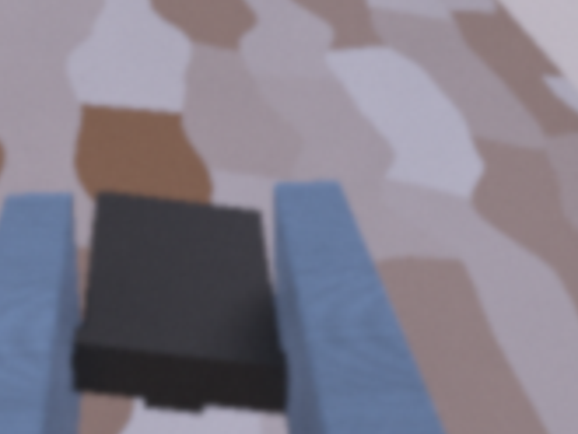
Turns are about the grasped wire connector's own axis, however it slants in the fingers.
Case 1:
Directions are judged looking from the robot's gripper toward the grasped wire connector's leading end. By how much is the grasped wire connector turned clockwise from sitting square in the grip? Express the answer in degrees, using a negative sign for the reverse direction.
11
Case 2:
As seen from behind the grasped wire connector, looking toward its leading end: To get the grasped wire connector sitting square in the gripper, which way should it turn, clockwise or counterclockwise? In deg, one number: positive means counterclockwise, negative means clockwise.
11
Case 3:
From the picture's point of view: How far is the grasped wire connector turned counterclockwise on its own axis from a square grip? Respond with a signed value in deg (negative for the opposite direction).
-11
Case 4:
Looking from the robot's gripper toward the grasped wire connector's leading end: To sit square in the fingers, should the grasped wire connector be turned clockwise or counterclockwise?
counterclockwise
